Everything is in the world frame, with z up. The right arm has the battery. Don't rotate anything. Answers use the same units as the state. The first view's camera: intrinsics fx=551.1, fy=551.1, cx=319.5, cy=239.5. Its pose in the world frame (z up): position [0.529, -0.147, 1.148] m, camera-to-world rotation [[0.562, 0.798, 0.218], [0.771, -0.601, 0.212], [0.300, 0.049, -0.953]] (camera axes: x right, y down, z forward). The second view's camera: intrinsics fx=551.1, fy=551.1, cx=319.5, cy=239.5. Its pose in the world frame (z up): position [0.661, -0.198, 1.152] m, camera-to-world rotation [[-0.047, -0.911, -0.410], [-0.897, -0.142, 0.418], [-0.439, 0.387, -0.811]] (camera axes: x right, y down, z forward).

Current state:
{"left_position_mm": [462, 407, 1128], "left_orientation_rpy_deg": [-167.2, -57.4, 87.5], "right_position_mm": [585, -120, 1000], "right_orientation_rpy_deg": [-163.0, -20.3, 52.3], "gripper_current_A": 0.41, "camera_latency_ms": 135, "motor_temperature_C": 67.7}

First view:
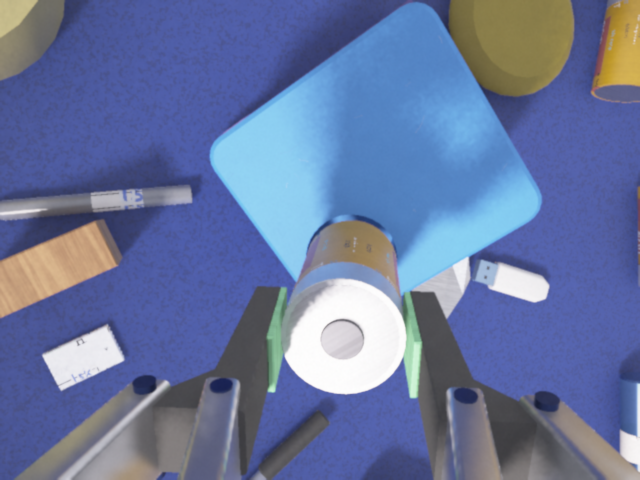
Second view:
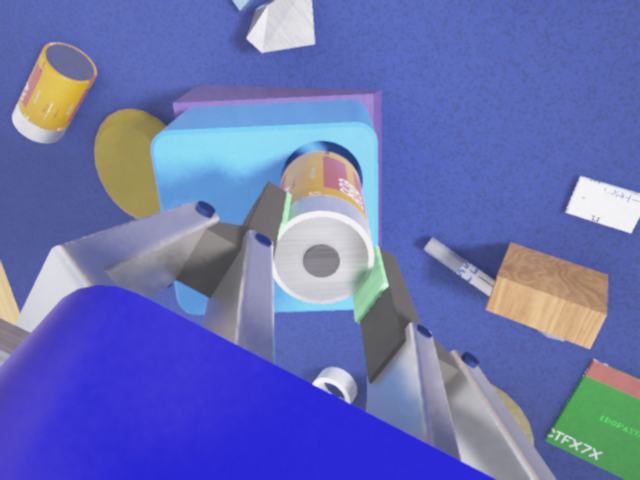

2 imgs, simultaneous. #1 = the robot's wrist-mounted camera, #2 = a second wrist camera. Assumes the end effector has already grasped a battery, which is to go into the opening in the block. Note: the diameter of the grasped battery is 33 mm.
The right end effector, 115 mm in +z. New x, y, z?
[585, -120, 1115]
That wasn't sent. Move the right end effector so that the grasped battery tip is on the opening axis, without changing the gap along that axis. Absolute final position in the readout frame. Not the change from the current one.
[586, -121, 1000]
